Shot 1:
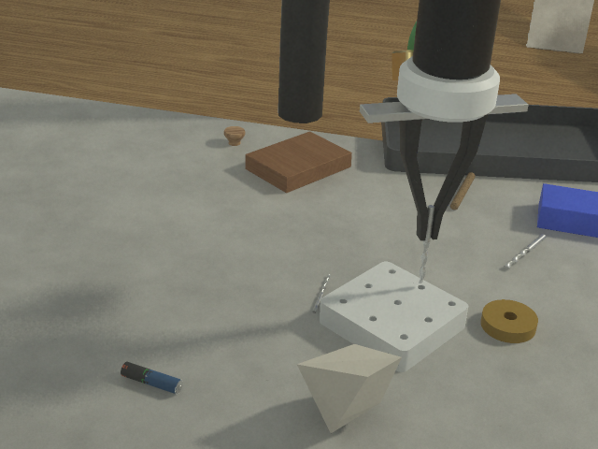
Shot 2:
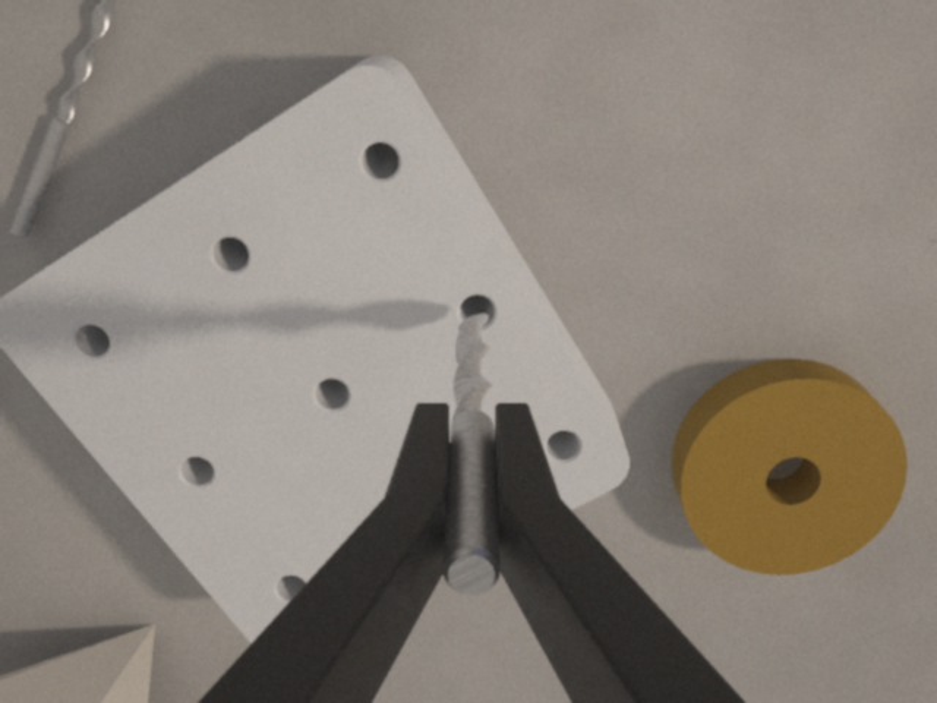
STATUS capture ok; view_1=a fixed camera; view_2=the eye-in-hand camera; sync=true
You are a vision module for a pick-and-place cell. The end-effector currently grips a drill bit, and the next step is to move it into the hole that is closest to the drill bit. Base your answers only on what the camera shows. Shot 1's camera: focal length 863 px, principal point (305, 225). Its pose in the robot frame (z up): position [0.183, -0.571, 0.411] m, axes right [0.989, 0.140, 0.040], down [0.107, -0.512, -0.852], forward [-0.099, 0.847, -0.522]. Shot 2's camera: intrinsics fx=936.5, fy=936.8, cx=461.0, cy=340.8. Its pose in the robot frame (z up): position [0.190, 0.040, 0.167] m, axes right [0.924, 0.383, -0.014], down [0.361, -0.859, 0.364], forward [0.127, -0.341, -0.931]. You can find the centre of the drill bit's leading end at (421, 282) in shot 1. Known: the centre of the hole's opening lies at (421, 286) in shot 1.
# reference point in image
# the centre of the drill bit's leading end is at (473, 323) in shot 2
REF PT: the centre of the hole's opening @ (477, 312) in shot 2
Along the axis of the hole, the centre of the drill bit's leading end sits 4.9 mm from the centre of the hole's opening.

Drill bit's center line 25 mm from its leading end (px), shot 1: (424, 255)
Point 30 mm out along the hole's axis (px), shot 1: (425, 255)
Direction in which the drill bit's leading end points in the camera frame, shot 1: [-0.04, 0.85, 0.52]
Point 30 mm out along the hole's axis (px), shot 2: (477, 385)
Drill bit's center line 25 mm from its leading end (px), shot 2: (472, 385)
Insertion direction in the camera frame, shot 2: [0.01, -0.36, 0.93]
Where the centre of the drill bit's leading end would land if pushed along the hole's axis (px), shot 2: (473, 312)
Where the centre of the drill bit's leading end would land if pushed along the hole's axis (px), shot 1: (420, 287)
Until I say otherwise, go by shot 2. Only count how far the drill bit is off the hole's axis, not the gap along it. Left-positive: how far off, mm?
1 mm
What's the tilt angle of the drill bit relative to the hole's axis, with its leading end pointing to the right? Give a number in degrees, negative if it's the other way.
0
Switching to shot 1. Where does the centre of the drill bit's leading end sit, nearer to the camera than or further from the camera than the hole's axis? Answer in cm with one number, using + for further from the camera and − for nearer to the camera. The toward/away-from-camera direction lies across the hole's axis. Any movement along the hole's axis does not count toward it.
0.0
